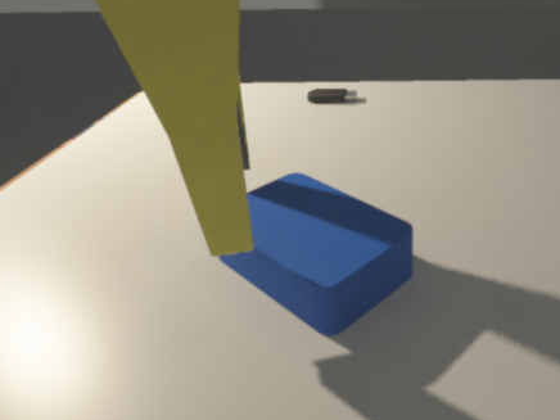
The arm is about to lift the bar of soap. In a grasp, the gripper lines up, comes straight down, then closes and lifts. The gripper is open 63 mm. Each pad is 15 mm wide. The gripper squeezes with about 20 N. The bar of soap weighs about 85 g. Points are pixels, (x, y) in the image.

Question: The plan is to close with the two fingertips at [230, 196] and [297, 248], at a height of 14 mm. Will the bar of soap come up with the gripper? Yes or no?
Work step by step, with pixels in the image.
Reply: Way in: a finger hits the bar of soap at [281, 236].
Answer: No
